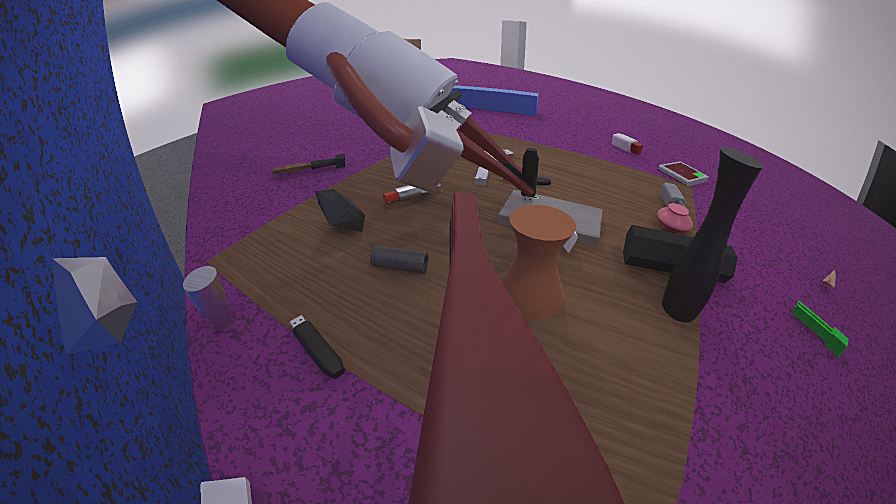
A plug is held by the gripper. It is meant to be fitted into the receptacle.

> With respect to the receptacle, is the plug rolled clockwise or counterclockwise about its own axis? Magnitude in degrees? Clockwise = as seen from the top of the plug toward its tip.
Can't tell exactly from this view: probably between 21° clockwise and 21° counterclockwise. I'd look again from closer, or from another side.
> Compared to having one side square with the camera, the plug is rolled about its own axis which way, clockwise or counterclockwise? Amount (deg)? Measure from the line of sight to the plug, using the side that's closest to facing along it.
Can't tell exactly from this view: somewhere between 33° clockwise and 9° counterclockwise. I'd look again from closer, or from another side.
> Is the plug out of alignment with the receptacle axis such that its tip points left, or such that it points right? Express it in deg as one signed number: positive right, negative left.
2
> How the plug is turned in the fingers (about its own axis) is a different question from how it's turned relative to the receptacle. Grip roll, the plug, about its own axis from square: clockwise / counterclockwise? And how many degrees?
Hard to tell from this view: somewhere between 9° clockwise and 33° counterclockwise. I'd look again from closer, or from another side.
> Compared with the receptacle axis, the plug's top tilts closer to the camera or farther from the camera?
Closer
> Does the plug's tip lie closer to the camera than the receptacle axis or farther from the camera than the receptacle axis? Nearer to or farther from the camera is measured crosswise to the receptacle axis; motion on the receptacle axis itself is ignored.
Closer
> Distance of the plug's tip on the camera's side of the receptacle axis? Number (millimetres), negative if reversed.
15
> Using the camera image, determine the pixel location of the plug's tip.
(527, 201)
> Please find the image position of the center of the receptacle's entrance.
(531, 196)
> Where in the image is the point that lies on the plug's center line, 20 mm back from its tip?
(529, 179)
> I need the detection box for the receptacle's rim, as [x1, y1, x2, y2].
[526, 195, 537, 198]
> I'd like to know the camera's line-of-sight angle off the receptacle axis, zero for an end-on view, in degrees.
63
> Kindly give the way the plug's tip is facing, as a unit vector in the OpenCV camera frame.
[0.07, 0.70, 0.71]
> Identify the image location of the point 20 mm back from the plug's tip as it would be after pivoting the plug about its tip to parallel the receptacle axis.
(530, 177)
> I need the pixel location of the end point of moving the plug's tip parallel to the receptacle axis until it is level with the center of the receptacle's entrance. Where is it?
(527, 205)
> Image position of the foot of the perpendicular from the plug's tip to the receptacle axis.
(532, 193)
